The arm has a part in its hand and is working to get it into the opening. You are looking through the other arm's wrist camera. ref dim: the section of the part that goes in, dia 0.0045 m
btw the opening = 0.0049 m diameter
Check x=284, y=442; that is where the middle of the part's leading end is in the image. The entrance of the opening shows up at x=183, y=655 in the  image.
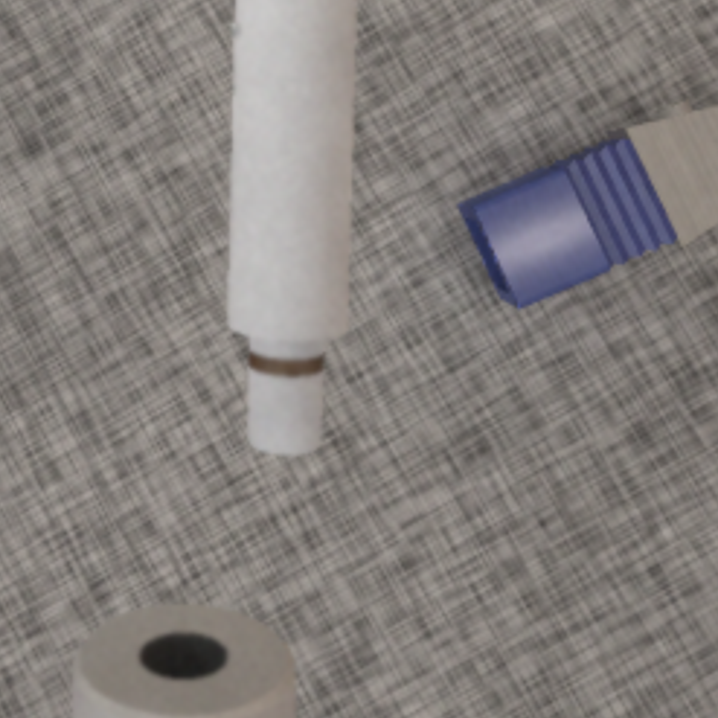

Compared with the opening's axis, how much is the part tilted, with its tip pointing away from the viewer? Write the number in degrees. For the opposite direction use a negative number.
-1

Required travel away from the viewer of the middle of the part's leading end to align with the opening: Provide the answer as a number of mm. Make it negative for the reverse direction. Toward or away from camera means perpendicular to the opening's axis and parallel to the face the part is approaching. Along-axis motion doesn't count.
-5

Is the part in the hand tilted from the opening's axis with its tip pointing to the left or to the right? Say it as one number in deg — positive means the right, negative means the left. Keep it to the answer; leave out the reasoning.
-1

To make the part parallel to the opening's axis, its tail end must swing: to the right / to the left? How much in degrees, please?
1° left
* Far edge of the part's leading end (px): x=282, y=430
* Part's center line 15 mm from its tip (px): x=290, y=200
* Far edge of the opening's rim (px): x=185, y=633
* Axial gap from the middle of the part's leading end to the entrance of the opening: 11 mm
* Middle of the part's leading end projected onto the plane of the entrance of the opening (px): x=283, y=610
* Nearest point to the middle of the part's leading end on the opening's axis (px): x=183, y=474
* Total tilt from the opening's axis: 2°
